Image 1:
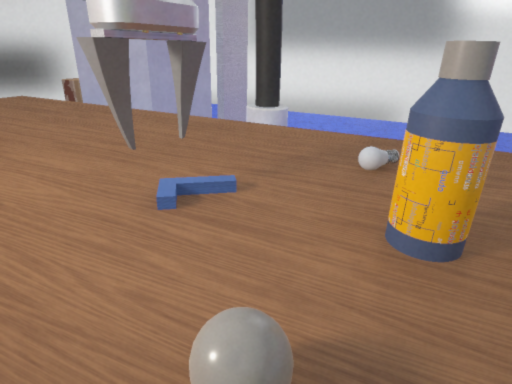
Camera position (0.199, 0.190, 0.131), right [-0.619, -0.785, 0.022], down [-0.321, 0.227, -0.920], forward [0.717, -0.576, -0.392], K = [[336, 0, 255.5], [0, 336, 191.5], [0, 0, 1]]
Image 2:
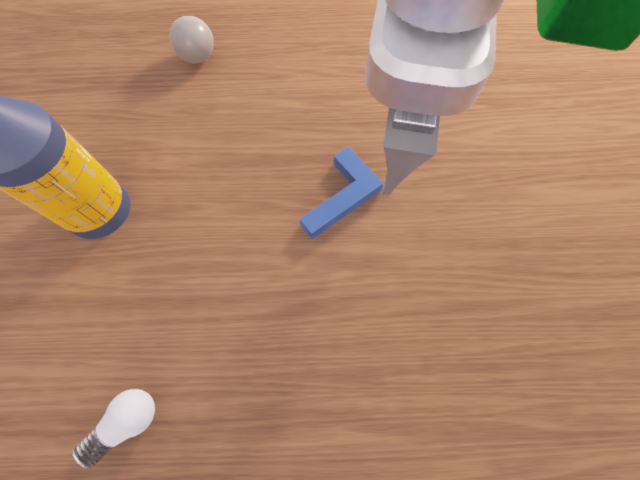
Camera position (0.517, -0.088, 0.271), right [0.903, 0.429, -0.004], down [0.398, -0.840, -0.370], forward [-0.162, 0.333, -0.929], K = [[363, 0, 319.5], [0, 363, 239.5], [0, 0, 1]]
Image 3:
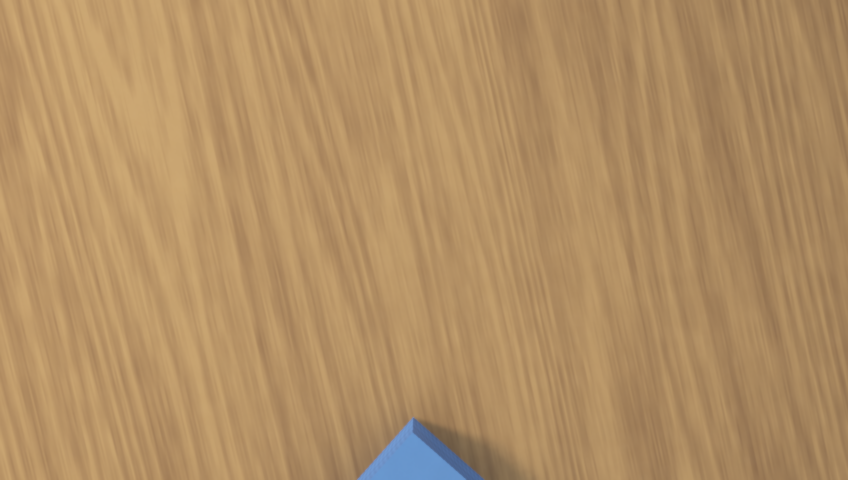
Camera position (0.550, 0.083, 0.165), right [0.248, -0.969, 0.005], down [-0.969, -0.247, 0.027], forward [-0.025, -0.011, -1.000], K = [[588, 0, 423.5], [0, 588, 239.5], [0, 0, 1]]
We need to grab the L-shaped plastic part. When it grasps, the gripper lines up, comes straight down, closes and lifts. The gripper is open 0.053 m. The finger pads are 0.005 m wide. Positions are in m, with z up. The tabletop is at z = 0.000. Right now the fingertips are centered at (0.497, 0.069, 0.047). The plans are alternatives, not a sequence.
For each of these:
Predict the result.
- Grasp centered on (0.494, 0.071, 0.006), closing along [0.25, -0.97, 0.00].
A finger catches its edge, and pushes it aside.
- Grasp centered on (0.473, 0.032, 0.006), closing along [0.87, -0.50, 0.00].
It's held firmly, and lifts cleanly.
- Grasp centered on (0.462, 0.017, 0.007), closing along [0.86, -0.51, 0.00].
It's held firmly, and lifts cleanly.
